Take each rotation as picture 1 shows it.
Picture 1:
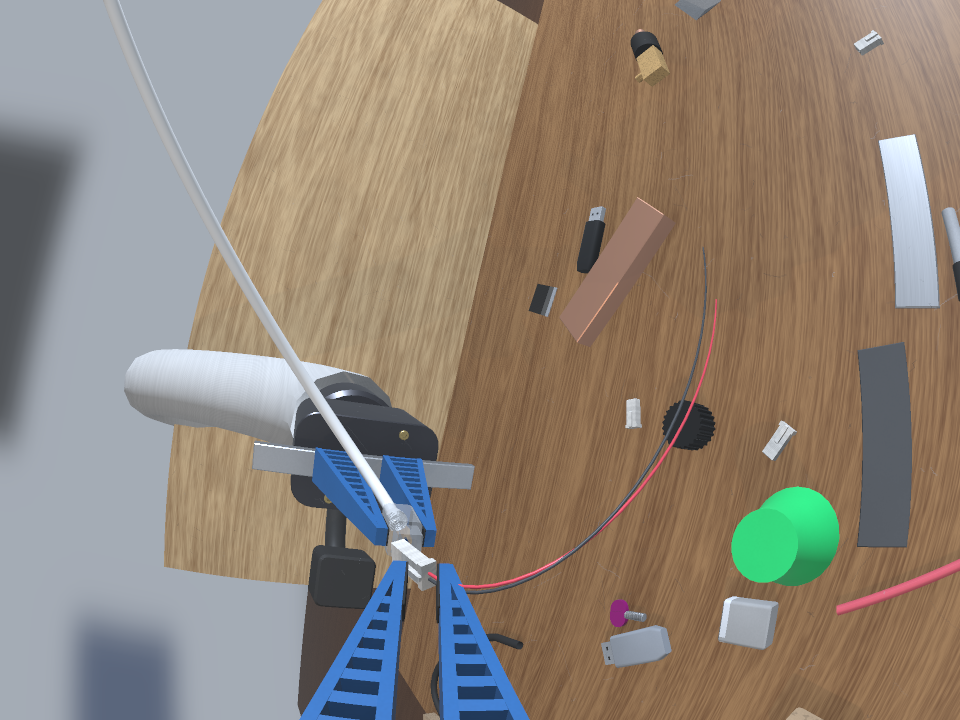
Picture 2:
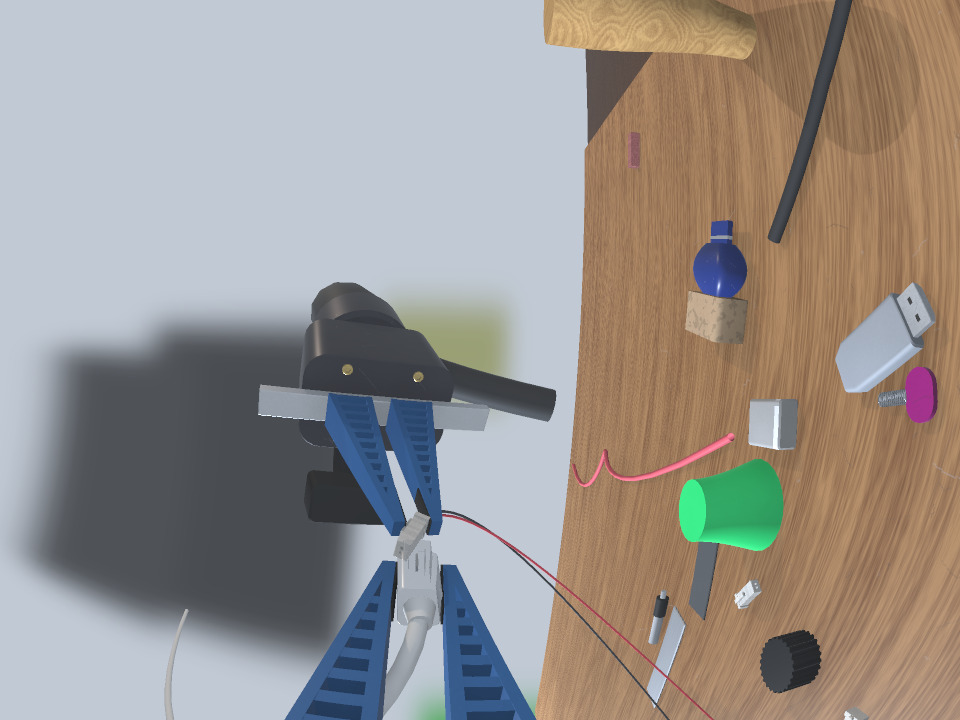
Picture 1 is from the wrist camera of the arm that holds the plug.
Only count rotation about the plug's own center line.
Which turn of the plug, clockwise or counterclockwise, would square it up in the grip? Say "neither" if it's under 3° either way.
Clockwise
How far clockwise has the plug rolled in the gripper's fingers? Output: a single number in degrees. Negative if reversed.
-5
